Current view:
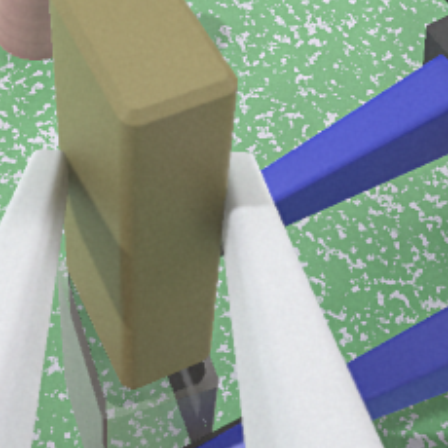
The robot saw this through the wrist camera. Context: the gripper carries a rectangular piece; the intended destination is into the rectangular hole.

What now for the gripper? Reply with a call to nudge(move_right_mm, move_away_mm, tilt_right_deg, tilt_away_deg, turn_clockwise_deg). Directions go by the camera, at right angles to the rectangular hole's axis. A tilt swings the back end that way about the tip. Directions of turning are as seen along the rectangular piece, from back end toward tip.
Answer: nudge(-0.3, -0.2, 0, 0, 7)

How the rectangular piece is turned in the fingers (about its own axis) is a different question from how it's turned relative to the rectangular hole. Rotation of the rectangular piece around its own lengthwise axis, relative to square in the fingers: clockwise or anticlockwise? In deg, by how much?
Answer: anticlockwise, 25°

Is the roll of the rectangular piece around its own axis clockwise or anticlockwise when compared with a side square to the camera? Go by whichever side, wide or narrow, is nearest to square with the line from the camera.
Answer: anticlockwise

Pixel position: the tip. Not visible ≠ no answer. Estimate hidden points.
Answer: (136, 310)

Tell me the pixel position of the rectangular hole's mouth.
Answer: (134, 321)

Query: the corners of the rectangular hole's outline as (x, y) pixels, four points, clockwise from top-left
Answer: (64, 266), (157, 240), (210, 380), (109, 411)

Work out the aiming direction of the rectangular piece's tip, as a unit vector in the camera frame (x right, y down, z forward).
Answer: [-0.02, 0.71, 0.70]

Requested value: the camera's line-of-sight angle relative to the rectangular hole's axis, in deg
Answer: 30°

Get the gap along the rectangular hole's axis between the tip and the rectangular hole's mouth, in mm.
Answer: 3 mm

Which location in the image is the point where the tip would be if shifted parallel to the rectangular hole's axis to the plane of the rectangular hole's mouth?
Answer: (136, 320)

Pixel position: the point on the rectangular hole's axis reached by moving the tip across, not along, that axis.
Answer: (134, 311)

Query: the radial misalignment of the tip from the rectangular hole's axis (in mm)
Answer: 0 mm
